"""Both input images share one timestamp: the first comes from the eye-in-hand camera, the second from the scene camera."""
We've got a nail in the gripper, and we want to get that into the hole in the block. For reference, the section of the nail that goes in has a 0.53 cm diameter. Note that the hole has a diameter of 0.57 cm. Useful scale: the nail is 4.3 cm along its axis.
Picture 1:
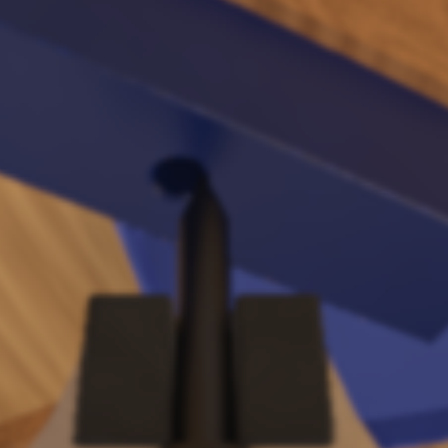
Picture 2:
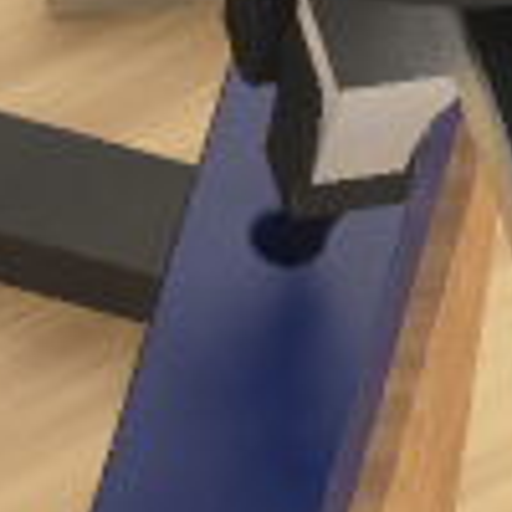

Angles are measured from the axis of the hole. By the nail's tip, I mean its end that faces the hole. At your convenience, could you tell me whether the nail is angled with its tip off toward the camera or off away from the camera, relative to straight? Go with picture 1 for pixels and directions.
Away

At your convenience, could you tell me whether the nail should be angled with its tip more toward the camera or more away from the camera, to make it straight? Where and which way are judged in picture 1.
Toward

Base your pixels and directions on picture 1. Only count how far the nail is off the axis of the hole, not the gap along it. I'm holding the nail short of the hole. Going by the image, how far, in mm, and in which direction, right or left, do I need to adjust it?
3 mm, left
